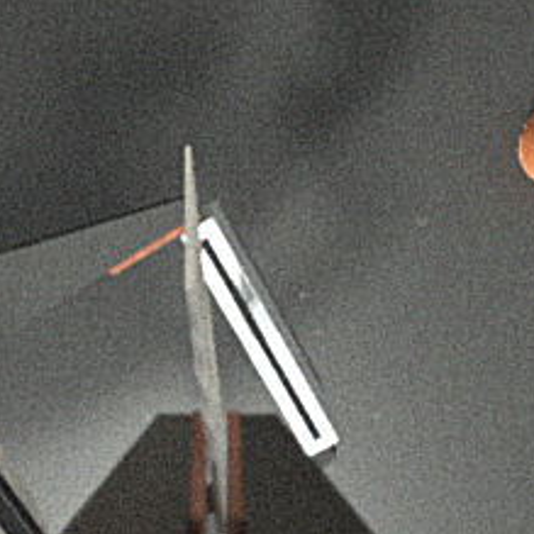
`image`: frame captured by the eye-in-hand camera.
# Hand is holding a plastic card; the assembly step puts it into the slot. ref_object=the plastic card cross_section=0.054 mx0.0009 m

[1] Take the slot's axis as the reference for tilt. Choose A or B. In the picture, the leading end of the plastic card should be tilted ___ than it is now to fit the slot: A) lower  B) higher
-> A
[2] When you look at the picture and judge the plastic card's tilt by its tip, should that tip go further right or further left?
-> The tip should go further right.
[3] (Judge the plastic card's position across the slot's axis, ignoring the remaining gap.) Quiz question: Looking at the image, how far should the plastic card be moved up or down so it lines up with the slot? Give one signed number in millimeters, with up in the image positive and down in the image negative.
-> -18.4 mm
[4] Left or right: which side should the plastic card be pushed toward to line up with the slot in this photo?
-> right
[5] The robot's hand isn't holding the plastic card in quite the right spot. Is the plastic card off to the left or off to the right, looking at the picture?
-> It's off to the left.
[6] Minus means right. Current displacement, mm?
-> 13.1 mm
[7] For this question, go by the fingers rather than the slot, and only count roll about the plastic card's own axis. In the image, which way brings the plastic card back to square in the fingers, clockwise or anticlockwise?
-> clockwise
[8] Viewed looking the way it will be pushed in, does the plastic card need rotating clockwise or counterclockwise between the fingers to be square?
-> clockwise
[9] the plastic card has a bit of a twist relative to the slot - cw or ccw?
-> cw
